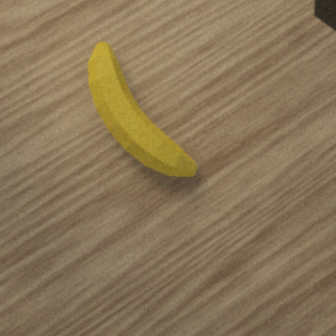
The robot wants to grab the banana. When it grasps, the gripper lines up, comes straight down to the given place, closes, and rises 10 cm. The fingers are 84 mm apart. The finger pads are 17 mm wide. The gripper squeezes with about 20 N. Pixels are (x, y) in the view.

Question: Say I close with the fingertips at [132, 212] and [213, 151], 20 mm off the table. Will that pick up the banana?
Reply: No
